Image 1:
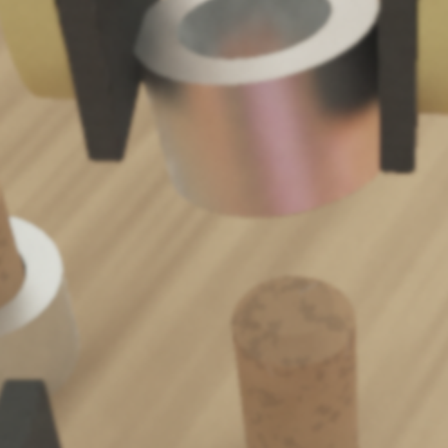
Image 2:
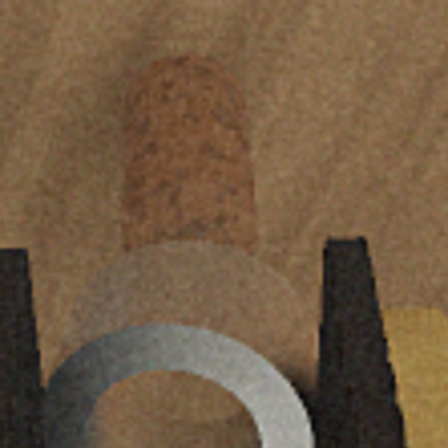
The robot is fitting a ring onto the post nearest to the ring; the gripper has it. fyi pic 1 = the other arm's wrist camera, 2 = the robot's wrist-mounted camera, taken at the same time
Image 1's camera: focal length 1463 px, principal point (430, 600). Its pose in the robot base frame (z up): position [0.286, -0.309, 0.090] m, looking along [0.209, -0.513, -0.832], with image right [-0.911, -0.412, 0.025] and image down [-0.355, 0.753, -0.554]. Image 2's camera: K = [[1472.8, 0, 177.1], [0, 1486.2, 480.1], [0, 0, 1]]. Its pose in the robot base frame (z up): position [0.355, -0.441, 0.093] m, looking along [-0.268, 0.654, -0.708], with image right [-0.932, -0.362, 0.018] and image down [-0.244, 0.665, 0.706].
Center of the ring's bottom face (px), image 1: (283, 154)
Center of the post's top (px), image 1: (292, 305)
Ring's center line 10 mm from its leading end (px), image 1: (255, 24)
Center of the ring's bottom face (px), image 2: (193, 353)
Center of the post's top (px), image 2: (191, 253)
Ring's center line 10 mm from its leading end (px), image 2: (174, 442)
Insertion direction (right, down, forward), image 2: [-0.02, -0.71, 0.71]
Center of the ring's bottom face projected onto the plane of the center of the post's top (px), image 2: (189, 232)
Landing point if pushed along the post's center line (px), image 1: (293, 288)

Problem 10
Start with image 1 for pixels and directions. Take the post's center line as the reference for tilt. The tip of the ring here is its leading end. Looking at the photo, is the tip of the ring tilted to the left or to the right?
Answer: To the right.

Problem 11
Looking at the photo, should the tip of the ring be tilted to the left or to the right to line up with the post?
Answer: To the left.

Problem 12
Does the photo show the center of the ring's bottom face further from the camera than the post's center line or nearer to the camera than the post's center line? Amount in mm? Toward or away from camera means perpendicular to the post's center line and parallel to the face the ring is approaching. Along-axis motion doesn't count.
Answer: Further, 1.8 mm

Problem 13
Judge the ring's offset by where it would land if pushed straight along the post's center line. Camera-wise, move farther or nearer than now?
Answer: Nearer

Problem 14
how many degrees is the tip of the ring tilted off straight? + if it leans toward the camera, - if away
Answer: +9°
